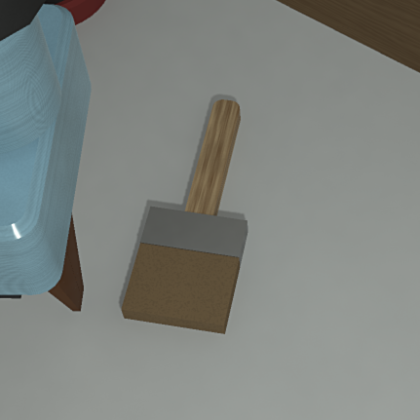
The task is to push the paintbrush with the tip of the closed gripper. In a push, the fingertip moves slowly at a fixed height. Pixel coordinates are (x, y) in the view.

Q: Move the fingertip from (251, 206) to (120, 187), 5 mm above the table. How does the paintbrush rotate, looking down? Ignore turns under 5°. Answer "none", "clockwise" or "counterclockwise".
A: counterclockwise
